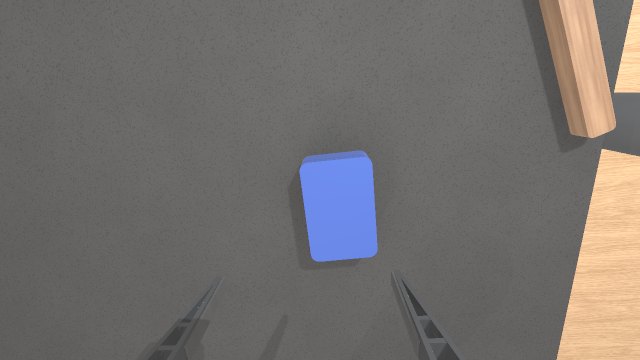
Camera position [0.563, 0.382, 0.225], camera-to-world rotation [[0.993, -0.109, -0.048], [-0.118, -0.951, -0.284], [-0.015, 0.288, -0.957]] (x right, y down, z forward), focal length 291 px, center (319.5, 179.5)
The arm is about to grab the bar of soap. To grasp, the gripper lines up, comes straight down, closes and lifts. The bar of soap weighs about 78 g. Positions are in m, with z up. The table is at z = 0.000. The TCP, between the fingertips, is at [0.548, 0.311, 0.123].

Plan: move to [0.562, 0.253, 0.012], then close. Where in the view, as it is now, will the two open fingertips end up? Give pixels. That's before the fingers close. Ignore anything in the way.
[301, 256] and [382, 253]

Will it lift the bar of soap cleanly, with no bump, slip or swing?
No
